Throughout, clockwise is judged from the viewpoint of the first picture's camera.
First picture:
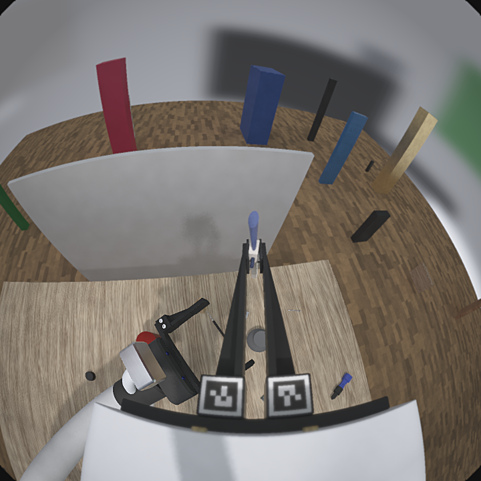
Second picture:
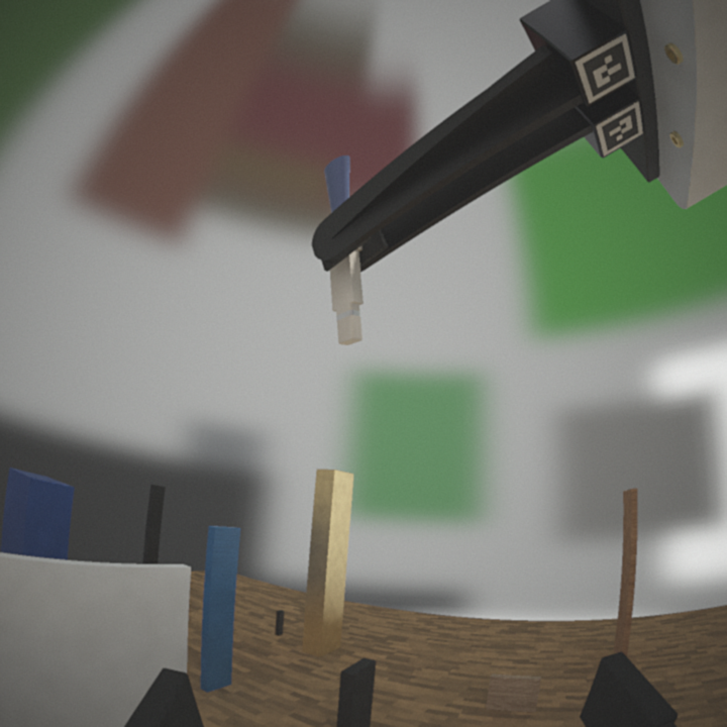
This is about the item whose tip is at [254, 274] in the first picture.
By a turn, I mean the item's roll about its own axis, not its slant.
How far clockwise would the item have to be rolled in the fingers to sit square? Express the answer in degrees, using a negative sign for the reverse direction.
-9
